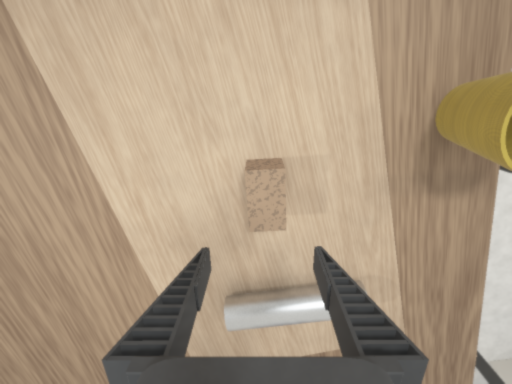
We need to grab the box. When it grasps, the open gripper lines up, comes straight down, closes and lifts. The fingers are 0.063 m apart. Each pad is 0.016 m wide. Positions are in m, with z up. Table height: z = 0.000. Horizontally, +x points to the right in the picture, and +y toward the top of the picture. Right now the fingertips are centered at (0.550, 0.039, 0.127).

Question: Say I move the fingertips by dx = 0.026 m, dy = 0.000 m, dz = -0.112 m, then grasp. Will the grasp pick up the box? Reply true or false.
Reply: false

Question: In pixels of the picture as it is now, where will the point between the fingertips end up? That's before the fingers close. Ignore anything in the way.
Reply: (286, 192)

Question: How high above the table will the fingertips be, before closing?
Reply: 0.015 m

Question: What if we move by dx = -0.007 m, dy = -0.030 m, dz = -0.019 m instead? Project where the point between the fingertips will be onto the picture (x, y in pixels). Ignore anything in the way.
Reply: (251, 277)

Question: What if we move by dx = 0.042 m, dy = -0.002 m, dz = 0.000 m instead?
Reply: (329, 261)

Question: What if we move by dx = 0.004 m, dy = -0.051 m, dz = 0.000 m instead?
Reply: (266, 321)

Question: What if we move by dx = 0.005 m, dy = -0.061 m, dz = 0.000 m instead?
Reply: (268, 332)
